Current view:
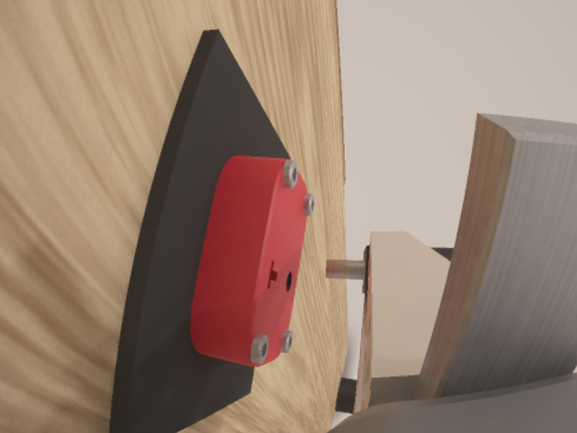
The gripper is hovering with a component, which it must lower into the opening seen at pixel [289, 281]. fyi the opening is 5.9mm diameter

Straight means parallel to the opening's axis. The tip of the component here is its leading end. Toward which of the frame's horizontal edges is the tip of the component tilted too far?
Toward the bottom edge
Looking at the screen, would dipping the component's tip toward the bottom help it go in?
No
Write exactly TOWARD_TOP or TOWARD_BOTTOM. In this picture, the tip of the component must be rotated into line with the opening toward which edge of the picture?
TOWARD_TOP
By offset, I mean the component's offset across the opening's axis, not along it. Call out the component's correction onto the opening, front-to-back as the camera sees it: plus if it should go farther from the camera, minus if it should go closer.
-6.0 mm
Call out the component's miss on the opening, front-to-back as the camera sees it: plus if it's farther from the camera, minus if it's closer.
+6.0 mm
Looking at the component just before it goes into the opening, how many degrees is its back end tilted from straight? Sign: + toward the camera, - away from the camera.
-6.9°
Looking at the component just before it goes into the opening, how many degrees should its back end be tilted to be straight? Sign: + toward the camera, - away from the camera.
+6.9°
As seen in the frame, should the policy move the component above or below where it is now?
Below
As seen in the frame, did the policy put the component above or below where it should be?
Above
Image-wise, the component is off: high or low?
High
